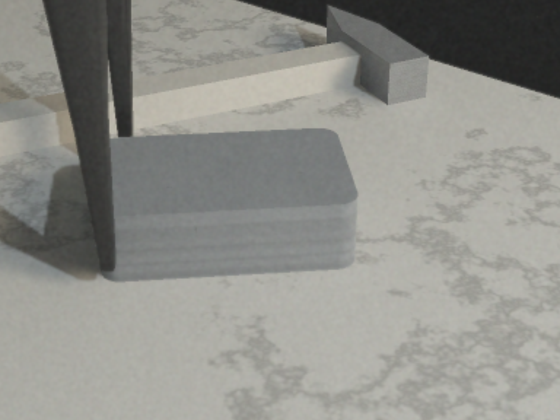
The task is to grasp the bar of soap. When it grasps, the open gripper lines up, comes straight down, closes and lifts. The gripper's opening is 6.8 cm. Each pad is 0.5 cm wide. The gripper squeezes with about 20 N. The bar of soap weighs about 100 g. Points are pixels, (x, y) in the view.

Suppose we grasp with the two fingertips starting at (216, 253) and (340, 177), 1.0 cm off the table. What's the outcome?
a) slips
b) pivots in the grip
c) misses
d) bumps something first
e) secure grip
d
